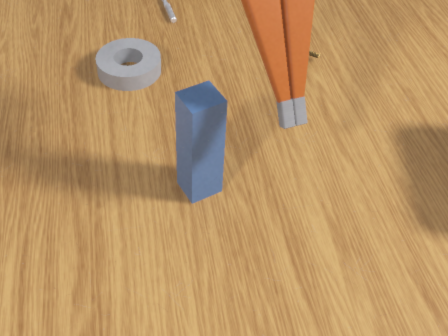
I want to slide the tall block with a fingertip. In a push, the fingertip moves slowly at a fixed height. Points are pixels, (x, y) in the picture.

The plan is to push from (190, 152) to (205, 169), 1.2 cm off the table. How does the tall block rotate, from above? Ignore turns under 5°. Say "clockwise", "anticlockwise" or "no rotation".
clockwise
